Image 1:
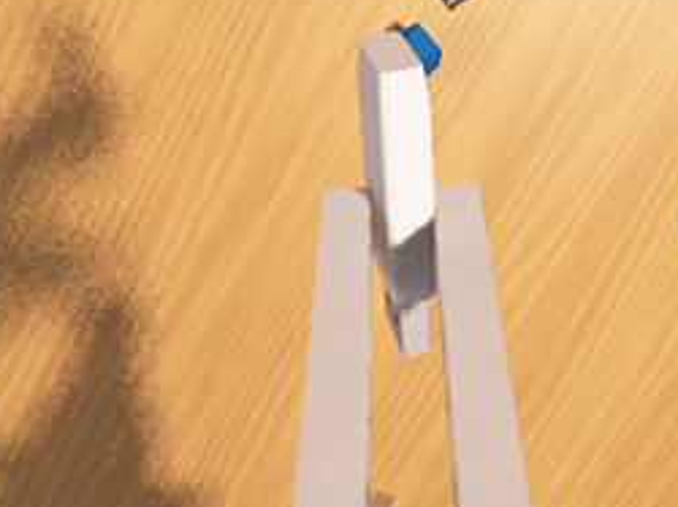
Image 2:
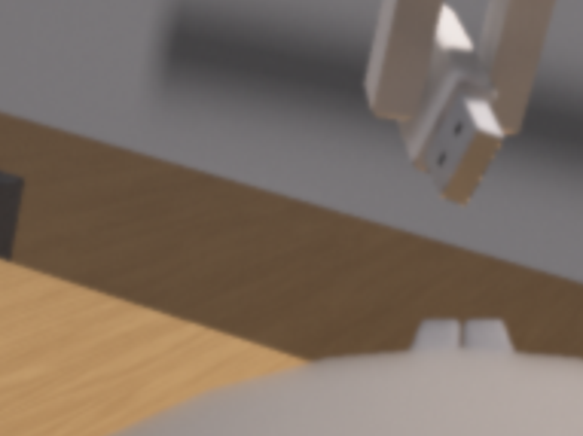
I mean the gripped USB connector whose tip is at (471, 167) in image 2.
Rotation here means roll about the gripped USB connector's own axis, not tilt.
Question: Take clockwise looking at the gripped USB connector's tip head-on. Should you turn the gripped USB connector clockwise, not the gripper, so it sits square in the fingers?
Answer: No
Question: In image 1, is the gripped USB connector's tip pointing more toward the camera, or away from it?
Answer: Away
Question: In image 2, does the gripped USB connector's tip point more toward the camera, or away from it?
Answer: Toward
